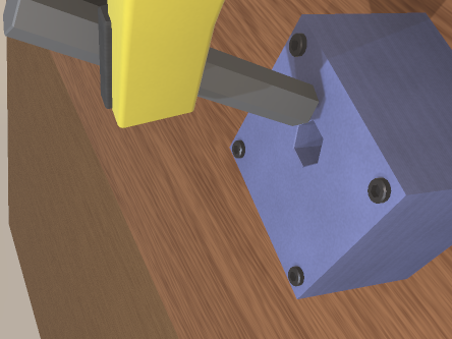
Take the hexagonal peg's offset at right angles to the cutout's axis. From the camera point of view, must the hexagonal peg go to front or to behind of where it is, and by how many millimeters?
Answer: To behind, 3 mm
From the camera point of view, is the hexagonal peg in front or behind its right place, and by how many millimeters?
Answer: In front, 3 mm
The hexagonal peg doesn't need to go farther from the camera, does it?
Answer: Yes, it does.
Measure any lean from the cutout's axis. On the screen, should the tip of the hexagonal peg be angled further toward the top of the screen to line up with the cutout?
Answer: Yes
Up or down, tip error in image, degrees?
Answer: Down 16.3°
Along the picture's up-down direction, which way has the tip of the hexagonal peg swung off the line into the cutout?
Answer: Downward
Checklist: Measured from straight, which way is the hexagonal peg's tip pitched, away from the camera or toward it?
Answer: The tip is pitched 8.0° away from the camera.
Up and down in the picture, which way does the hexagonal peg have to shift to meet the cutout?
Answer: Down
